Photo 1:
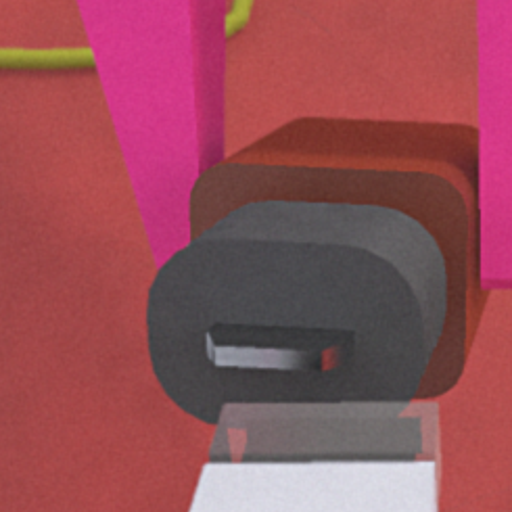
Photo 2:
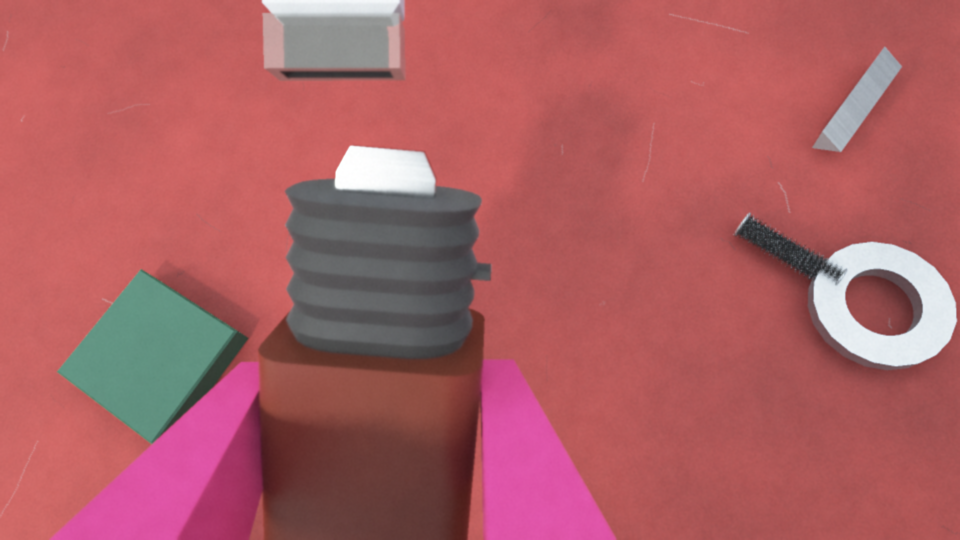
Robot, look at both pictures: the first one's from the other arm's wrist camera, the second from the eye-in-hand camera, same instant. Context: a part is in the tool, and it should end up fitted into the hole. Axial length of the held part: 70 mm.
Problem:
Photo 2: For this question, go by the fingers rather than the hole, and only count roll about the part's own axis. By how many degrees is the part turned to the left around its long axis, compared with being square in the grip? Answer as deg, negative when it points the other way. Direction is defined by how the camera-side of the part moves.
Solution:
2
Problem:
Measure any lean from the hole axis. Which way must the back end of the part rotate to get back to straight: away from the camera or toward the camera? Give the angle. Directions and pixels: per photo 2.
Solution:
Toward the camera, 15°
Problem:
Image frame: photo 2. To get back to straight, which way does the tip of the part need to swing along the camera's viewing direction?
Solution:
Away from the camera
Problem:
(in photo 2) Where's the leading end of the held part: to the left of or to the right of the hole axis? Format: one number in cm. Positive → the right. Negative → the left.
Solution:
0.71
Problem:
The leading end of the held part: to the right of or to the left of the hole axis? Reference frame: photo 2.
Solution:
Right
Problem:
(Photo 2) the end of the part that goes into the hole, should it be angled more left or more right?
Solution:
left
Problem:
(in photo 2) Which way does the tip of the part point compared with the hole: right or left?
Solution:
Right
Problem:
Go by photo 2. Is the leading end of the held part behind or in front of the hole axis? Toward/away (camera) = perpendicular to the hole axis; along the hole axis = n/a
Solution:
In front
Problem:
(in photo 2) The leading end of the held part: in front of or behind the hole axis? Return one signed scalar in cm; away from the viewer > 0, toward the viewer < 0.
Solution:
-0.28
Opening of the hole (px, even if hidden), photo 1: (334, 436)
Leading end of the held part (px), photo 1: (268, 358)
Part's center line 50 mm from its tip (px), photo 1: (360, 244)
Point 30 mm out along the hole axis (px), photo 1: (362, 280)
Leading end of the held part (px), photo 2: (387, 148)
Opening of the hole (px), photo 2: (337, 74)
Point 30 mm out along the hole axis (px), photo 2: (341, 275)
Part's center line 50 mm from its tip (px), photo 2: (377, 443)
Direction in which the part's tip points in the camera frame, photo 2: [0.08, -0.95, -0.30]
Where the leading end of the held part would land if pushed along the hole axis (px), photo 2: (386, 71)
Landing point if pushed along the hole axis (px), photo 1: (250, 423)
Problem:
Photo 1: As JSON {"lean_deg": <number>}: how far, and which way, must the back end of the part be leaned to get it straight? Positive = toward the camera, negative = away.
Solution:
{"lean_deg": 12}
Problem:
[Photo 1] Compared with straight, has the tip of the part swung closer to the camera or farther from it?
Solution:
closer
